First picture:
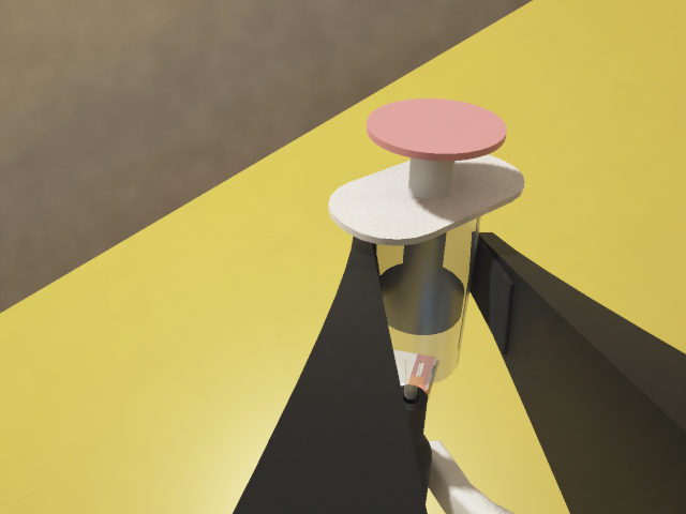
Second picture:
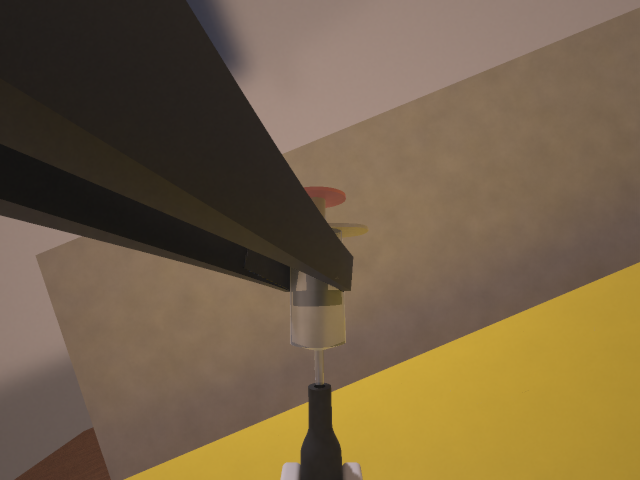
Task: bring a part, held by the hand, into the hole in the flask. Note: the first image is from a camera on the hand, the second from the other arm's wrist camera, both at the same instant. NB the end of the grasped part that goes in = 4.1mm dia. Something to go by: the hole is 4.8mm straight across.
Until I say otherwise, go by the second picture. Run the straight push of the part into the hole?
Yes. It's lined up and straight, so push it straight in.
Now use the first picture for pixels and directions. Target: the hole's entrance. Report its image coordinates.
(410, 397)
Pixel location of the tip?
(410, 394)
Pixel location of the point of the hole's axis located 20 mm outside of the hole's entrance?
(415, 344)
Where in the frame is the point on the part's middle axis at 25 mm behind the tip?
(416, 327)
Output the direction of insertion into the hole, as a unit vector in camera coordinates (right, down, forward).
[-0.01, 0.82, 0.57]
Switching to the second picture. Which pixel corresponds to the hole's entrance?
(319, 386)
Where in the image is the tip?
(319, 383)
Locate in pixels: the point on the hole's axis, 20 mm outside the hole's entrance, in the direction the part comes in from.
(318, 335)
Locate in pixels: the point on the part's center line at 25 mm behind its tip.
(317, 321)
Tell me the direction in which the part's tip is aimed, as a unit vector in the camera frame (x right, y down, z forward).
[0.03, 0.99, -0.16]
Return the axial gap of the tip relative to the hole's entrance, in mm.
0.9
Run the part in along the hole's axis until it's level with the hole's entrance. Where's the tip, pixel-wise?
(319, 386)
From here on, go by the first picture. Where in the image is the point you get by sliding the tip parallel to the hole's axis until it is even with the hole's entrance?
(410, 397)
